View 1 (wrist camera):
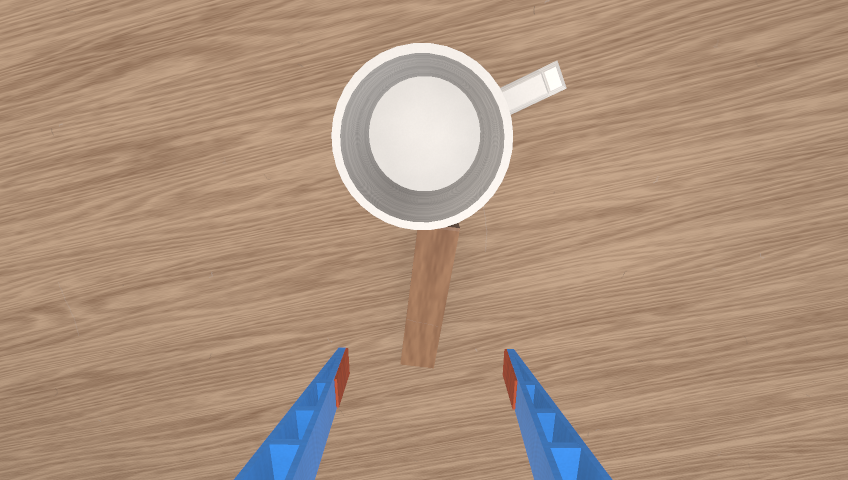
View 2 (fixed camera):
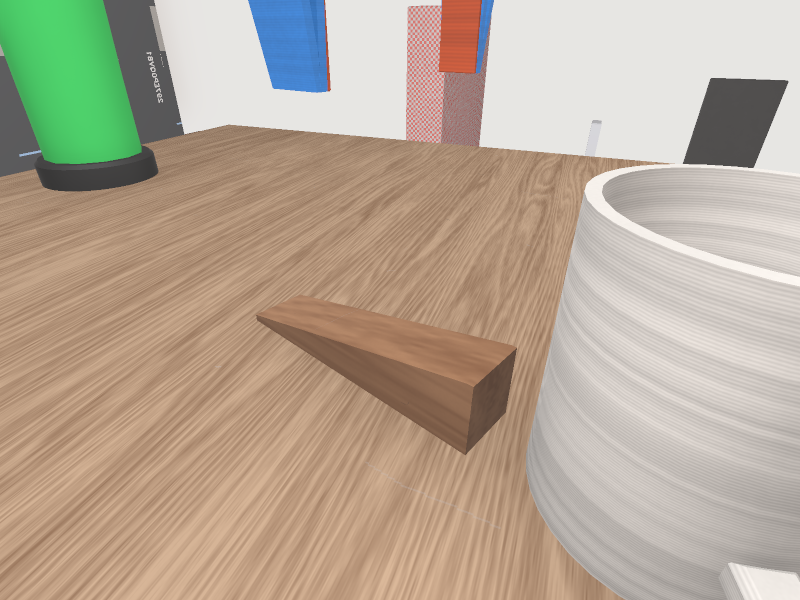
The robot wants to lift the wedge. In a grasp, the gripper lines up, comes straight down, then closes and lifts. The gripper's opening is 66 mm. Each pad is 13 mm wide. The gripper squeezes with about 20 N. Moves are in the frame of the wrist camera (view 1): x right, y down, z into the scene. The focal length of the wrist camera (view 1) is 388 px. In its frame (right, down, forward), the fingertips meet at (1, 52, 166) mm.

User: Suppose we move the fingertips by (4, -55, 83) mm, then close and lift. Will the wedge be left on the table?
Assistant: No.
